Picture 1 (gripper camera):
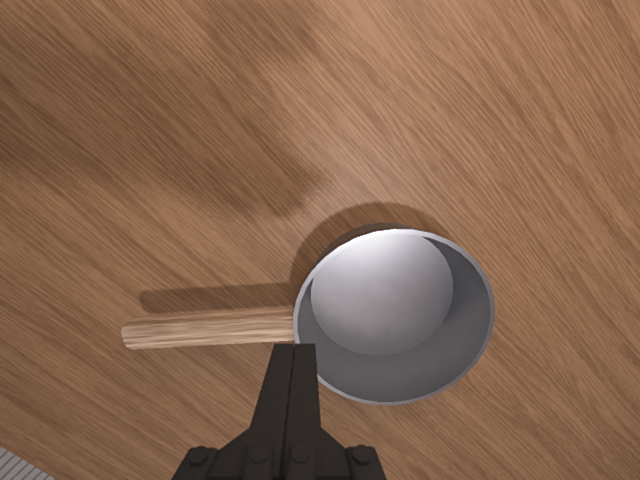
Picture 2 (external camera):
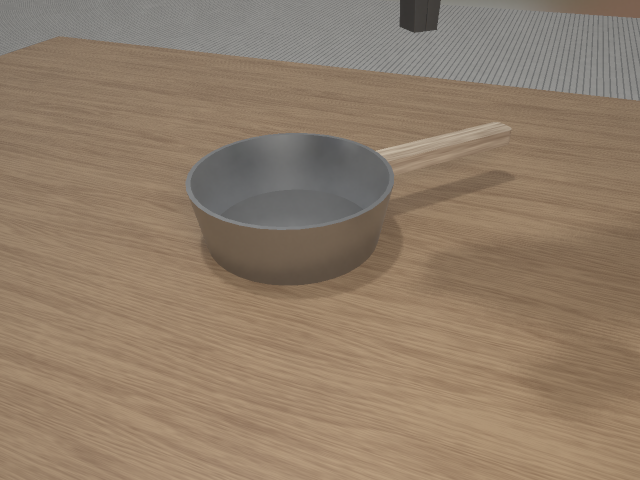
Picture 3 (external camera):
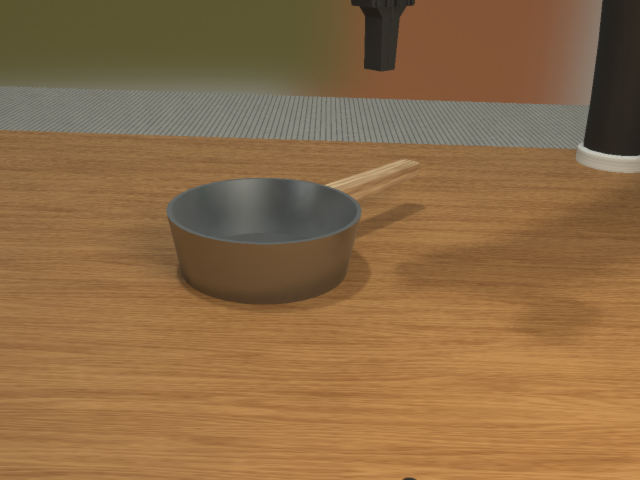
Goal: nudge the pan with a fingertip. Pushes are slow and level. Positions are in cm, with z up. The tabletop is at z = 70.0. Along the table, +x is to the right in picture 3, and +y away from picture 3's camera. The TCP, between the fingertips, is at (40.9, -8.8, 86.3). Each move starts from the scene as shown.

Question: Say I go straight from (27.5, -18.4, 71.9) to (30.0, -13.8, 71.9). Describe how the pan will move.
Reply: It slides along with almost no turn.

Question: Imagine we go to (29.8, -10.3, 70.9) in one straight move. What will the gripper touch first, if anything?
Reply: Nothing

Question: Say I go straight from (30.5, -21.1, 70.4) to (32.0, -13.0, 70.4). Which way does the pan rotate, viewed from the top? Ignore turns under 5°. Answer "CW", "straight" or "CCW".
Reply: straight

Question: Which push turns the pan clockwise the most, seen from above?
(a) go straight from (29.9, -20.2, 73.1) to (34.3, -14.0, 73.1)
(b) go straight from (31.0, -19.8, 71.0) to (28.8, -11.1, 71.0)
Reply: (b)

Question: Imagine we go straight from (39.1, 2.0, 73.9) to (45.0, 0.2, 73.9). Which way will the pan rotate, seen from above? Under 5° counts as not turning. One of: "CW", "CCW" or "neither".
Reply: CW

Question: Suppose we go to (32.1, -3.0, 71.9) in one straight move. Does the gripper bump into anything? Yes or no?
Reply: Yes

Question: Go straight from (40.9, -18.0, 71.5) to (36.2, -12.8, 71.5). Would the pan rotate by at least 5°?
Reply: No

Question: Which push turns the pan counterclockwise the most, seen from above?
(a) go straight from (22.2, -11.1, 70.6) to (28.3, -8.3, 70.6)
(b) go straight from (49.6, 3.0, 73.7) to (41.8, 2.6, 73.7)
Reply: (b)

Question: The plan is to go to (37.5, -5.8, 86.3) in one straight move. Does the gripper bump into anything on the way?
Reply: No.
